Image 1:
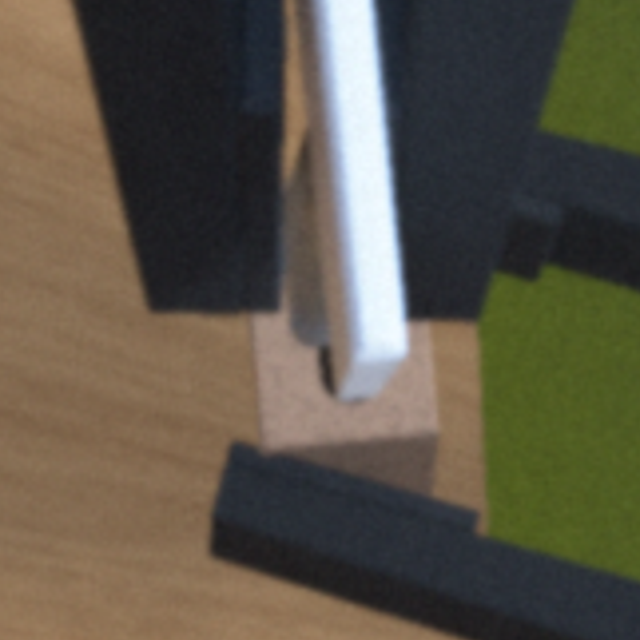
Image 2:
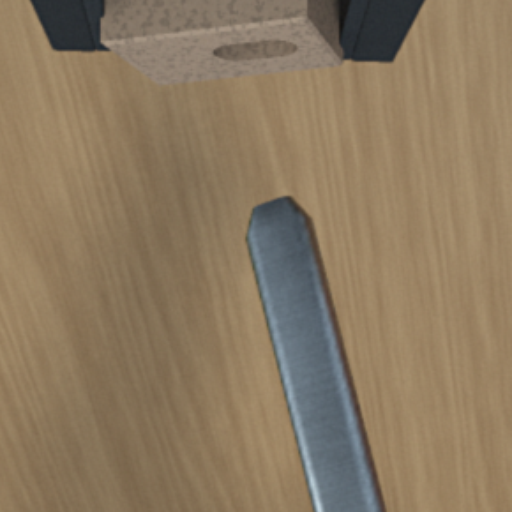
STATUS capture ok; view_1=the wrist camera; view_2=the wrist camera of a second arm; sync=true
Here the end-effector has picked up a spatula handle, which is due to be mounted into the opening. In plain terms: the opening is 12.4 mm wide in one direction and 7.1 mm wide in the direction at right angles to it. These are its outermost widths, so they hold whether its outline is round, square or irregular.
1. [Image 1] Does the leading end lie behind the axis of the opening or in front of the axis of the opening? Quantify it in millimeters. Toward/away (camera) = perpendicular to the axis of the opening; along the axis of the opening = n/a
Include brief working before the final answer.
Image 1: leading end at (310, 297), opening at (349, 348)
Image 2: leading end at (272, 203), opening at (255, 50)
Let g be the gap along the axis, d the offset away from image 1's camera, and s the offset to the right in image 1
s ≈ -3.8 mm
In image 1 it looks 5.2 mm out along the axis: 0.32 g + 0.95 d + 0.02 s = 5.2
In image 2 it looks 20.8 mm out along the axis: 0.95 g + 0.09 d - 0.3 s = 20.8
Solving: g = 20.8 mm, d = -1.5 mm
Final answer: 1.5 mm in front
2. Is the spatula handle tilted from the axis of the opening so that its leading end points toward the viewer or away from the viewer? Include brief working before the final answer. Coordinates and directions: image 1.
Leading end at (310, 297)
50 mm back along its center line: (317, 244)
If it were straight, that would be at (295, 82)
The difference has a component of 154.9 px toward the viewer
At about 12.03 px/mm, that's 154.9 / 12.03 = 12.9 mm
Its rear end leans asin(12.9 / 50) = 15° that way, so its leading end points away from the viewer
Final answer: Away
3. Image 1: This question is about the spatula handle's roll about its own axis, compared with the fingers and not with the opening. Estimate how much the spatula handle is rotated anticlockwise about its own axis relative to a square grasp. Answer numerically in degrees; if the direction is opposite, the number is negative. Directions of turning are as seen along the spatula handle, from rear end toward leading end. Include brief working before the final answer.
Across its leading end, its midline runs from (295, 299) to (325, 295)
Square in the fingers, that would run from (295, 296) to (325, 297)
So it's rolled about 8° anticlockwise
Final answer: +8
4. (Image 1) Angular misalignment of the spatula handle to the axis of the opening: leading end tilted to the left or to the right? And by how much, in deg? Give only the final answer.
1° left
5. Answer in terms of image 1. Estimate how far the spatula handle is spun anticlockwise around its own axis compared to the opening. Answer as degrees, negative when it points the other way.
+1
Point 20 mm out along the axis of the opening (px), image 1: (347, 284)
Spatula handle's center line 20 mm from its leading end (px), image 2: (305, 334)
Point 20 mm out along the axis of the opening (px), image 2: (255, 192)
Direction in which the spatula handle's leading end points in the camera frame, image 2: [-0.24, -0.97, 0.05]
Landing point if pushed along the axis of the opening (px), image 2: (272, 58)
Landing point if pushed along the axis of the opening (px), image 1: (315, 364)
